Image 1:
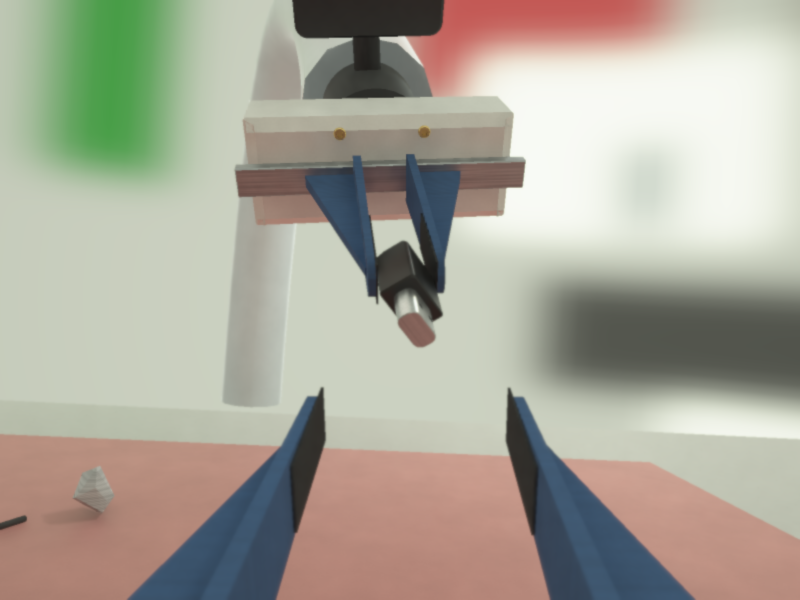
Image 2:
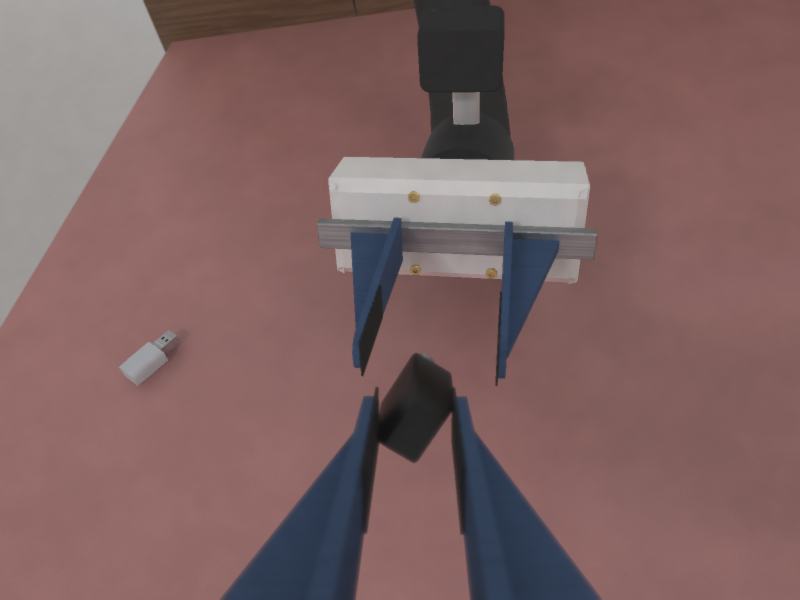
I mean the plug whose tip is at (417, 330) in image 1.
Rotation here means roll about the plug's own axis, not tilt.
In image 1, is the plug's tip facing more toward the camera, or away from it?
toward

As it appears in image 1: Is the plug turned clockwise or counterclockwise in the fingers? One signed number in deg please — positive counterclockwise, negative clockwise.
32
